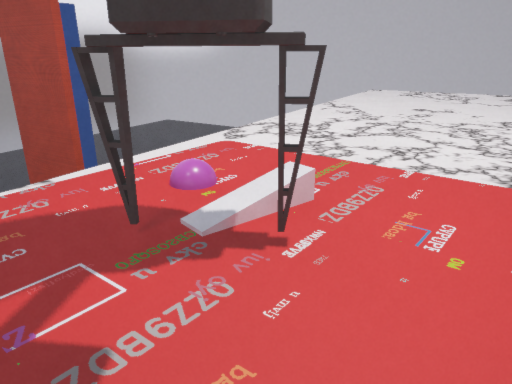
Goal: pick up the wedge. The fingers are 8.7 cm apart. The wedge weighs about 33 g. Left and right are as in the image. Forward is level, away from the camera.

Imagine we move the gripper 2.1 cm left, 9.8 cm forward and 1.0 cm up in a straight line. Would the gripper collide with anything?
Yes.
